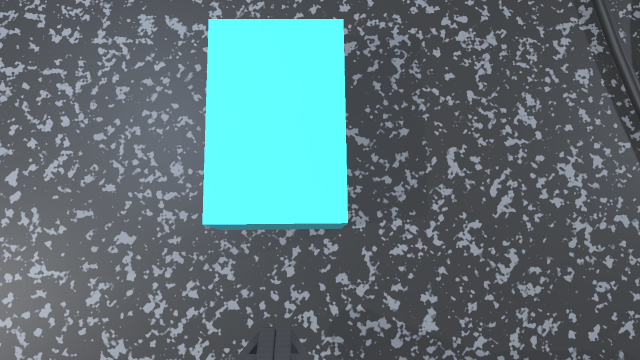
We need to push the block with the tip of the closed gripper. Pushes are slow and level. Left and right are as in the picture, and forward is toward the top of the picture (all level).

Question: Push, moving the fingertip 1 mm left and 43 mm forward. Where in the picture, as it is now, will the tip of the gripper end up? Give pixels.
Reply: (274, 202)

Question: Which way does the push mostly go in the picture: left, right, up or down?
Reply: up

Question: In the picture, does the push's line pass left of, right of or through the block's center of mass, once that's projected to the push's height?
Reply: Through it

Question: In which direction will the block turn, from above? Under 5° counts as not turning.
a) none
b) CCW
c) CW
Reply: a
